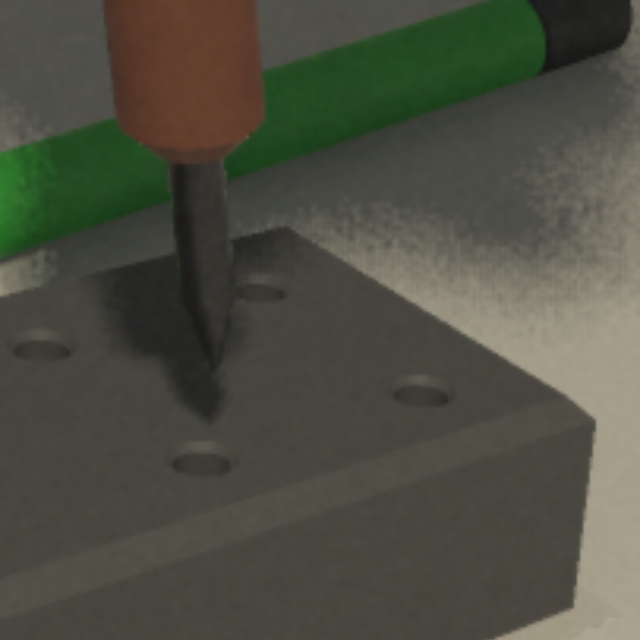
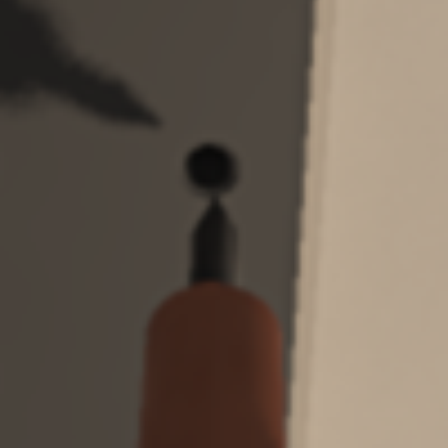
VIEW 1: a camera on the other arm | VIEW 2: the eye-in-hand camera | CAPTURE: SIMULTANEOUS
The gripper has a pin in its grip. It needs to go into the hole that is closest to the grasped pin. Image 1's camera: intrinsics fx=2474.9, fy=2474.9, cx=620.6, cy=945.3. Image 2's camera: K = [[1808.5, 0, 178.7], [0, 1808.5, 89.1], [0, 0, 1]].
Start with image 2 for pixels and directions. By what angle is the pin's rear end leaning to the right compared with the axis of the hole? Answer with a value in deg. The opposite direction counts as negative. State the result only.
0
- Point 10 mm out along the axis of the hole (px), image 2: (206, 220)
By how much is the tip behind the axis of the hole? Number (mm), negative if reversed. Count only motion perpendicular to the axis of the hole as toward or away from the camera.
-1
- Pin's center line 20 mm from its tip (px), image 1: (189, 97)
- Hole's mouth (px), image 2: (208, 169)
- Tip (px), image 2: (215, 199)
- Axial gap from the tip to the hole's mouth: 7 mm
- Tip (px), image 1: (214, 368)
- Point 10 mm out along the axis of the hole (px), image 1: (203, 330)
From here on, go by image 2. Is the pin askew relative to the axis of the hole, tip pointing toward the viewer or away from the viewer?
Toward
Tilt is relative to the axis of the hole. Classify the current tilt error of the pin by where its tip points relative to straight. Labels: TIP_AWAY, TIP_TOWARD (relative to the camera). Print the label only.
TIP_TOWARD
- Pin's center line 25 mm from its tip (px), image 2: (212, 393)
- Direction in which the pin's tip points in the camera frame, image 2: [0.03, -0.47, 0.88]
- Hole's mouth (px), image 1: (201, 458)
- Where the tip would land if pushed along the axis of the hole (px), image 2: (216, 163)
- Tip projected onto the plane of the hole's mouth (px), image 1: (213, 460)
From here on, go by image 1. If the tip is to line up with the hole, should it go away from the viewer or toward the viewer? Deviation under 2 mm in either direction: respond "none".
none
